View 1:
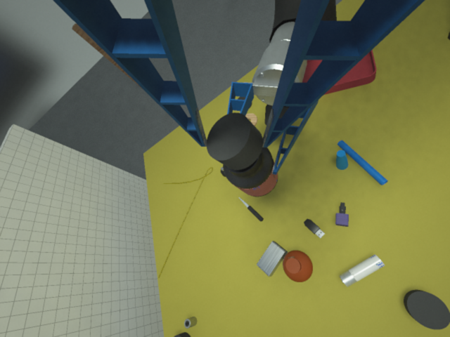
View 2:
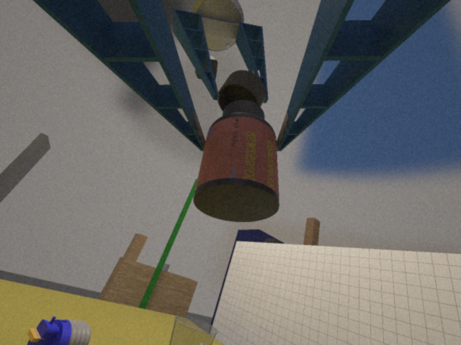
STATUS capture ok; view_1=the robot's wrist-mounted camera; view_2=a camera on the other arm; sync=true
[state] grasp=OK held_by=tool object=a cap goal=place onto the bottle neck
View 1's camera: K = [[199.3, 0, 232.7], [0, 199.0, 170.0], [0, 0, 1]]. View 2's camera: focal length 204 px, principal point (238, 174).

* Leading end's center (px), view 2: (237, 104)
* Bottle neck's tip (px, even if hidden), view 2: (243, 117)
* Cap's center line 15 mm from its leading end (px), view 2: (242, 94)
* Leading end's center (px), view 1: (241, 147)
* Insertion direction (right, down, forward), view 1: [0.30, 0.27, 0.91]
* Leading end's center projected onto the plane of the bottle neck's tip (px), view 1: (246, 154)
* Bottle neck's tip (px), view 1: (239, 154)
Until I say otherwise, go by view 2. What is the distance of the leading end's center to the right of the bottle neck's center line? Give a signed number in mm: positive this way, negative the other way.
-6
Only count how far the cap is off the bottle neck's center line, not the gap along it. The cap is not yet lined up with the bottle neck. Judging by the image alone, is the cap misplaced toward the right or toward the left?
Toward the left
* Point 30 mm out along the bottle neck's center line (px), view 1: (229, 141)
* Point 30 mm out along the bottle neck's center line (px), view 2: (245, 96)
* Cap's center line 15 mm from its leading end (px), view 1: (231, 139)
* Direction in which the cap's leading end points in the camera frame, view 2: [-0.34, 0.78, -0.52]
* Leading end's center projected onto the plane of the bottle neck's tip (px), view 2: (236, 116)
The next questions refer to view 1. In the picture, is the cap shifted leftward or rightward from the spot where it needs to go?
It's shifted rightward.
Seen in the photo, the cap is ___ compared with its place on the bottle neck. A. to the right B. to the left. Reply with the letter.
A
